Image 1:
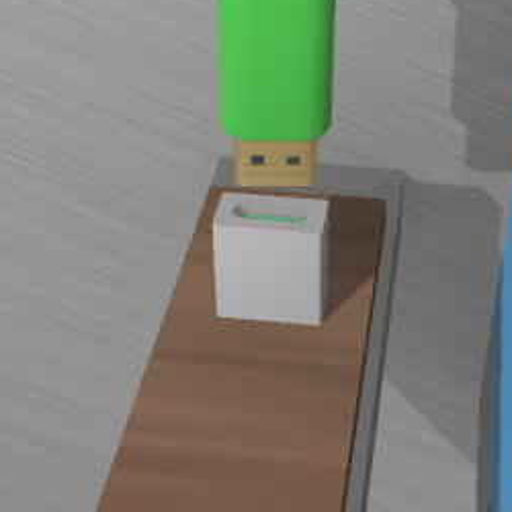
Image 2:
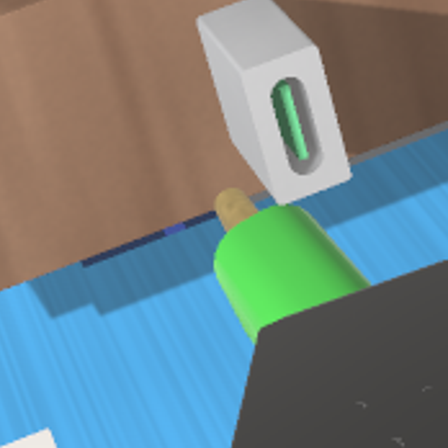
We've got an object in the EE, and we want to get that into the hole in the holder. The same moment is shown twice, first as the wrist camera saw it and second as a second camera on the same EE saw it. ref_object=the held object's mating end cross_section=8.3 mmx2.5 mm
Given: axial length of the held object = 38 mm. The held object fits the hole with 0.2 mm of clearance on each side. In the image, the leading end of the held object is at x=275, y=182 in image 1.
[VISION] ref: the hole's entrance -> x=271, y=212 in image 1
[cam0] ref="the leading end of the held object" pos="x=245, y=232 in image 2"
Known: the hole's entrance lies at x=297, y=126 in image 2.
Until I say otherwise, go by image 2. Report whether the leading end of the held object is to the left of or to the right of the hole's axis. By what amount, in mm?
Left, 7 mm
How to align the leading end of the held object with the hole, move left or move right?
Right
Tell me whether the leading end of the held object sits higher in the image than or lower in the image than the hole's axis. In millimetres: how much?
Lower, 4 mm
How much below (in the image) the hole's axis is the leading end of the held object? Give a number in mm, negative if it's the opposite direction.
4
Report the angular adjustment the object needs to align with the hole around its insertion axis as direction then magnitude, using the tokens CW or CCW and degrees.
CW 9
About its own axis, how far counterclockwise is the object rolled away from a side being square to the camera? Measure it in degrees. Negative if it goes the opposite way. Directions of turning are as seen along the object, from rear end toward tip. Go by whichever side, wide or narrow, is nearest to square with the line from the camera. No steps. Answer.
-10
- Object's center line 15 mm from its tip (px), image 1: x=276, y=49
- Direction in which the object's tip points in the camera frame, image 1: [-0.02, 0.87, 0.50]
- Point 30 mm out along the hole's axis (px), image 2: x=441, y=299
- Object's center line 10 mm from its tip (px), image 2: x=292, y=292
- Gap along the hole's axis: 9 mm
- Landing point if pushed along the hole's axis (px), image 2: x=210, y=181
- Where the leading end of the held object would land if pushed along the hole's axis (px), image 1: x=276, y=256
